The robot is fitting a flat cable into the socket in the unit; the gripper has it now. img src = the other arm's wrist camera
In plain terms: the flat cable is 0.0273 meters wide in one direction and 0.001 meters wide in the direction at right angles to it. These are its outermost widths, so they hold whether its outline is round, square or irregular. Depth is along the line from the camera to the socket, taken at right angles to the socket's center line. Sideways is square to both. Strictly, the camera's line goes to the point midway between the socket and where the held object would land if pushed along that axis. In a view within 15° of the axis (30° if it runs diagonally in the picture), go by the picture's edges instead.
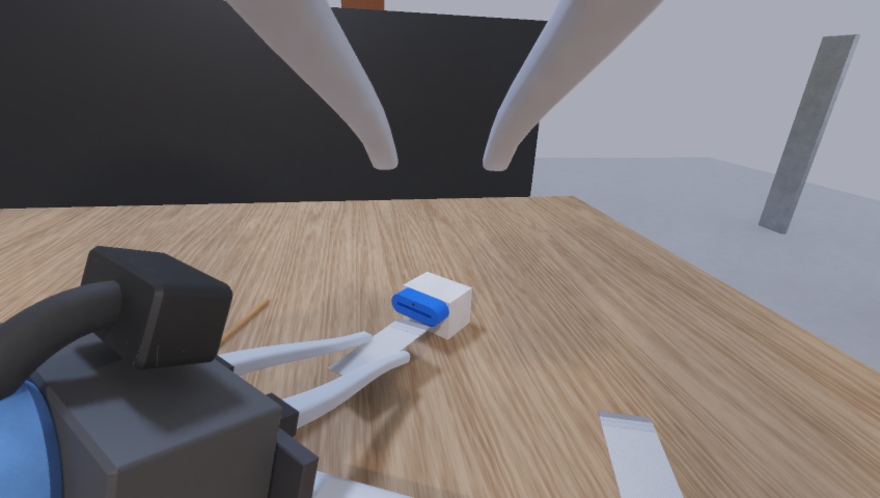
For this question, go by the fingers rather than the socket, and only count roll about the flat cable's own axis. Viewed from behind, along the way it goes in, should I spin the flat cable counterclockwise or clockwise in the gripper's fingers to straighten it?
clockwise
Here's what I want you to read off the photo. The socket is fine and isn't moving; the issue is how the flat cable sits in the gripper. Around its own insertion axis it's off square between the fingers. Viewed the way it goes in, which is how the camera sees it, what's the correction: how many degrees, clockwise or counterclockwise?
11.4 degrees clockwise
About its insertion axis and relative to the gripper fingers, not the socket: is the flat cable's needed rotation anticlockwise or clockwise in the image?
clockwise
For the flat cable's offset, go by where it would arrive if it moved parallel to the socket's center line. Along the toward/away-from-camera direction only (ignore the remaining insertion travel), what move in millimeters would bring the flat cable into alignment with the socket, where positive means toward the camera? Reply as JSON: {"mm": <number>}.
{"mm": -7.9}
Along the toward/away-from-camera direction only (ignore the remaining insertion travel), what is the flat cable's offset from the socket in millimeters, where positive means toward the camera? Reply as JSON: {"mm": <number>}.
{"mm": 7.9}
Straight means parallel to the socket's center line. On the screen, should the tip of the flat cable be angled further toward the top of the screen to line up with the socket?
No
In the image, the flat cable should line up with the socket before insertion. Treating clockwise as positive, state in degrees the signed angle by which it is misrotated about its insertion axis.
-11.1°
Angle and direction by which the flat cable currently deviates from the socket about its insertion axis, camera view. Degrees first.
11.1° counterclockwise
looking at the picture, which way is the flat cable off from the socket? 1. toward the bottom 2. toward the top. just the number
1
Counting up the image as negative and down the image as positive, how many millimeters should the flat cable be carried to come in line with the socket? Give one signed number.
-7.2 mm
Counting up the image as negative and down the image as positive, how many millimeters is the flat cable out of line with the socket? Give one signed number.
+7.2 mm
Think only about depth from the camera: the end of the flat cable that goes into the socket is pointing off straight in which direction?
Toward the camera
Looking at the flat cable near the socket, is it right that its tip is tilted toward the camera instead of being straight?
Yes
